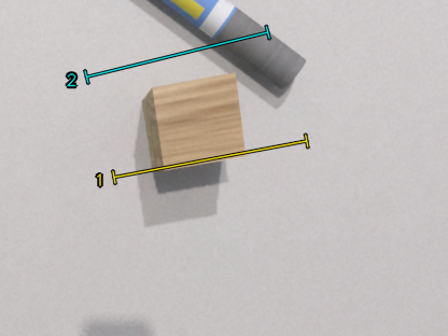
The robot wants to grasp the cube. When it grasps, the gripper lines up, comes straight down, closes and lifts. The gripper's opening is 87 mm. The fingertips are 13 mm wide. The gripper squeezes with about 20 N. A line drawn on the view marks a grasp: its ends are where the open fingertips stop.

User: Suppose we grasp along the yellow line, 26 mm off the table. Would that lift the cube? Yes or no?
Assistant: Yes
